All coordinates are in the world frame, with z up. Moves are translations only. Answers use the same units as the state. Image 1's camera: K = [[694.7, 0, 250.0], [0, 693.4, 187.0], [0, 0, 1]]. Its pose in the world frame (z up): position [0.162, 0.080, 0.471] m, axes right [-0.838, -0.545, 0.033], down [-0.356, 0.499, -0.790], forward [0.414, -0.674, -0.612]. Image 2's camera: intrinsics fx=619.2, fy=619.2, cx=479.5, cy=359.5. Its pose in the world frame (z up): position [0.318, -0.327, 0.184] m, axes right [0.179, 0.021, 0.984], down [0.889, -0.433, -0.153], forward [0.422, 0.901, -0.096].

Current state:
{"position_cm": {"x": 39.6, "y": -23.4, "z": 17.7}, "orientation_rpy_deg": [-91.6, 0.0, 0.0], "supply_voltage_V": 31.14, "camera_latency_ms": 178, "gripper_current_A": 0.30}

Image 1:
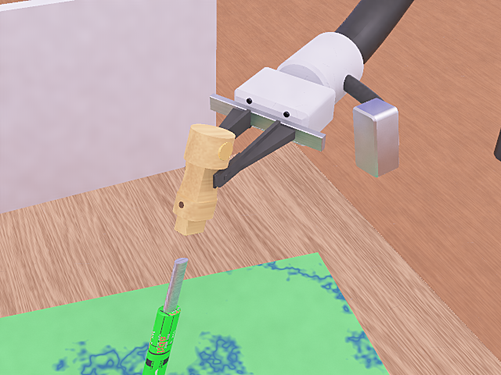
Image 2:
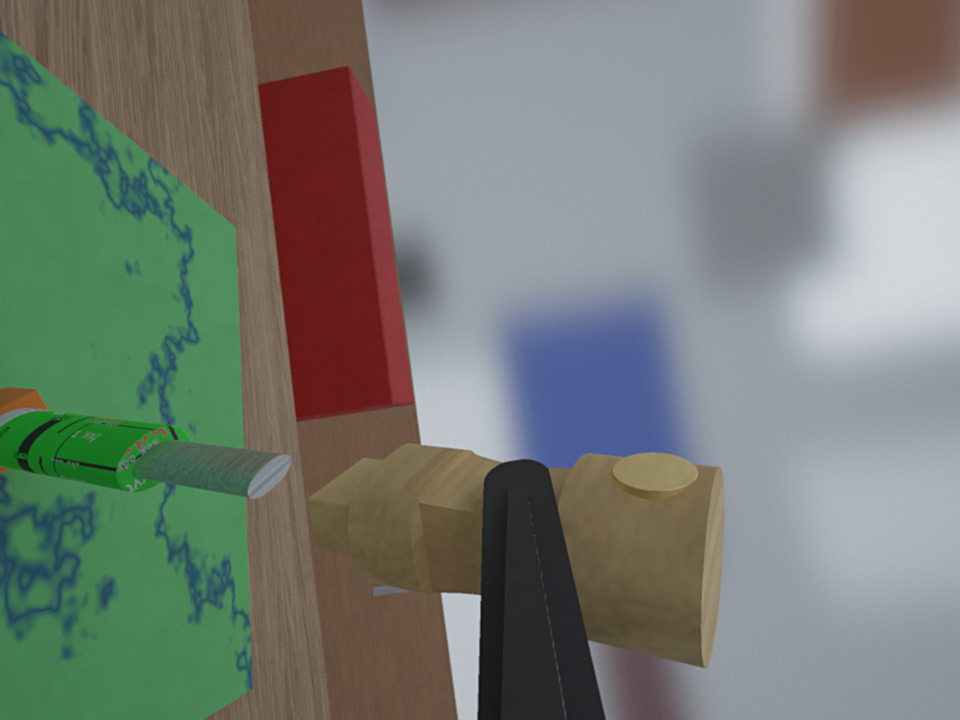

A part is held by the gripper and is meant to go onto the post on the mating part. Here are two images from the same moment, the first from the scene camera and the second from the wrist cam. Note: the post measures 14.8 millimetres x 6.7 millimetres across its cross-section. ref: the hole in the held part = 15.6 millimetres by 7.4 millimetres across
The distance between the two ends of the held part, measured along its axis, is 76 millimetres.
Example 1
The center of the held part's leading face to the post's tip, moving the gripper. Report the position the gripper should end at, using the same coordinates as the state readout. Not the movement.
{"x": 39.5, "y": -22.2, "z": 15.7}

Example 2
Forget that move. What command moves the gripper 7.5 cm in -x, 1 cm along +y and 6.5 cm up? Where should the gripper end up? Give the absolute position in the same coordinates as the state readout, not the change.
{"x": 32.1, "y": -22.4, "z": 24.2}
